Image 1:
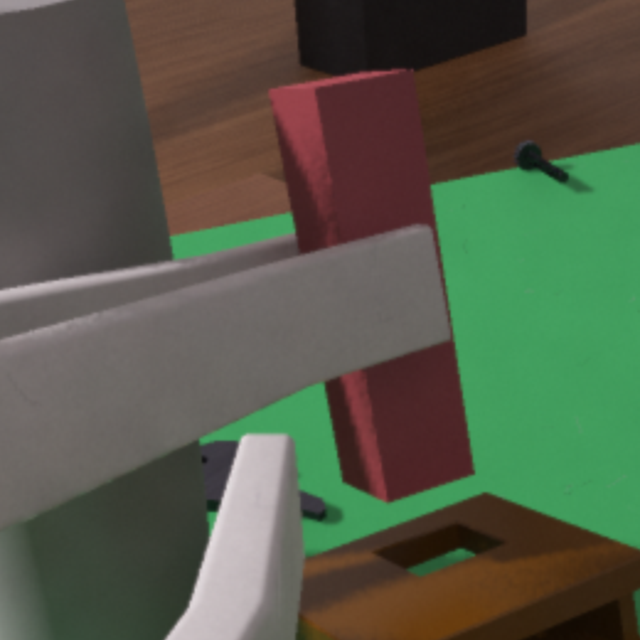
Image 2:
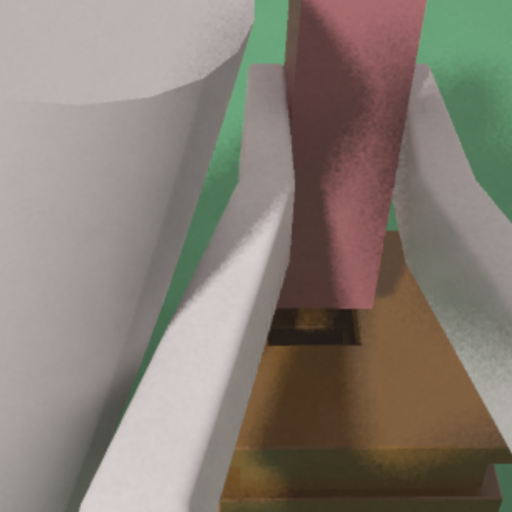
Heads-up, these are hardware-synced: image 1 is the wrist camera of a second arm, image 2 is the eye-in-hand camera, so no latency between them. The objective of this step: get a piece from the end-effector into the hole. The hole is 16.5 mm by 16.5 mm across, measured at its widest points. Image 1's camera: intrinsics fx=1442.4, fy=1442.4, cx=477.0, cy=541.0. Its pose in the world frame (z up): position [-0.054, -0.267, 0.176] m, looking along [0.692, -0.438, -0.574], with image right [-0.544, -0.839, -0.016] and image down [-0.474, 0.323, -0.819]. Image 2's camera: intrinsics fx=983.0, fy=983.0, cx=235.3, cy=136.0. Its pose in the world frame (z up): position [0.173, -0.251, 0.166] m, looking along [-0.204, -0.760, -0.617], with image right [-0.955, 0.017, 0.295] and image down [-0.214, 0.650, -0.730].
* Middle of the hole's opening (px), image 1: x=439, y=547
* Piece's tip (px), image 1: x=407, y=478
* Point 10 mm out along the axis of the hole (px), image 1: x=428, y=491
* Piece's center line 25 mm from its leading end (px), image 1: x=382, y=328
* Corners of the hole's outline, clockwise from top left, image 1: x=373, y=551, x=456, y=520, x=506, y=542, x=421, y=575
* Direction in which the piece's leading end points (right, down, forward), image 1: [0.14, 0.92, 0.36]
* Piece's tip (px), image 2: x=319, y=272
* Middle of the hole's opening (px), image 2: x=311, y=307
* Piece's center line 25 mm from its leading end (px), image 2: x=333, y=162
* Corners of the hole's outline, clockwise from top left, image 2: x=264, y=273, x=351, y=273, x=361, y=343, x=268, y=344
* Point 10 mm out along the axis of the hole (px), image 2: x=315, y=270
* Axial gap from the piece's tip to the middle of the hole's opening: 13.5 mm
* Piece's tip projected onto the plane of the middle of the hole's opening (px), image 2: x=314, y=322
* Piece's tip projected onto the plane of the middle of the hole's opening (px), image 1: x=423, y=554

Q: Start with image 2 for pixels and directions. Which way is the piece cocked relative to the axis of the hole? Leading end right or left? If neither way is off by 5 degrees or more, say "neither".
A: neither

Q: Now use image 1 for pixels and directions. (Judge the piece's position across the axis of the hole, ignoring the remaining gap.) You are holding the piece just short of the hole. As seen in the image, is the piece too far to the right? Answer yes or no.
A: No

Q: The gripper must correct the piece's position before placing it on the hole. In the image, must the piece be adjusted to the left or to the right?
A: To the right
